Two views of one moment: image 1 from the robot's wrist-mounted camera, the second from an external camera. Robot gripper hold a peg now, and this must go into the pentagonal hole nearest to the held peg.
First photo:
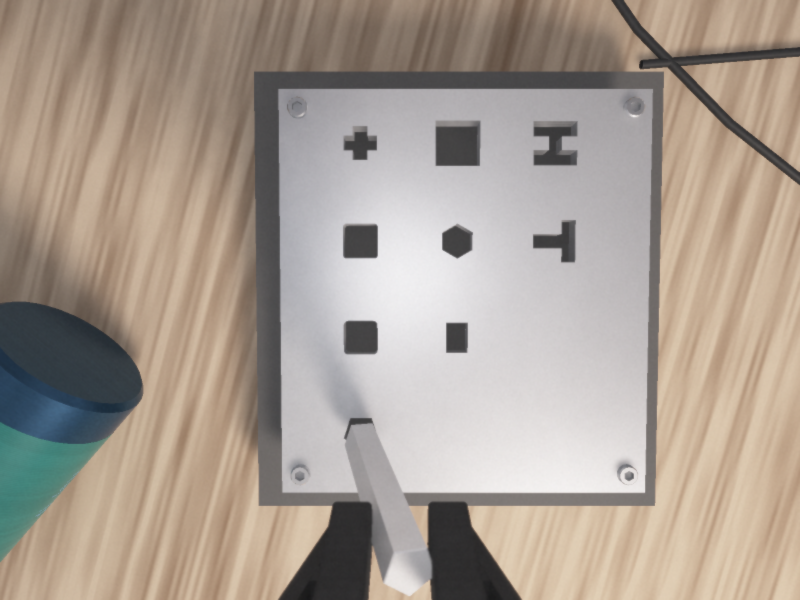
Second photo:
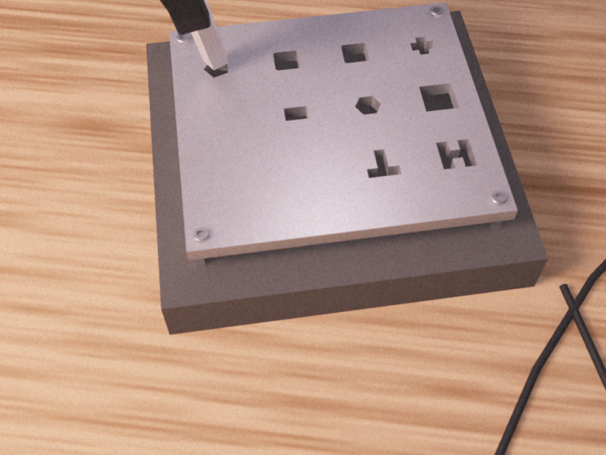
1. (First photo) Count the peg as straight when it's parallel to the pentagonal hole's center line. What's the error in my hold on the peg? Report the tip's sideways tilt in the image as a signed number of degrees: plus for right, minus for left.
-15°
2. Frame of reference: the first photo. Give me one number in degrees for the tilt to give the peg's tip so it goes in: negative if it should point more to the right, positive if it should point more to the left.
-15°
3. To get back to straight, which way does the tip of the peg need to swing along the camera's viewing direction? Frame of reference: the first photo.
Away from the camera
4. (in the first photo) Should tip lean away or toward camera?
away
